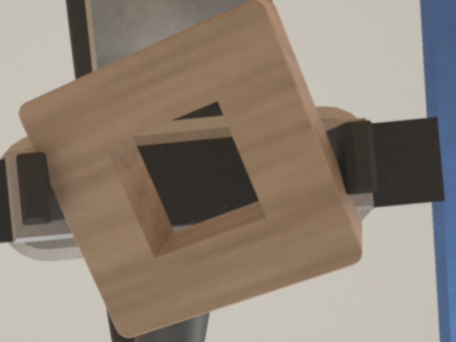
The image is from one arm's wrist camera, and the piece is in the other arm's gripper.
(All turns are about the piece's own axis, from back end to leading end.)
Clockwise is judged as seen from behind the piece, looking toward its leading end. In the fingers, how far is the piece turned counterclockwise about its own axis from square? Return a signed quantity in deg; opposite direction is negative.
-19
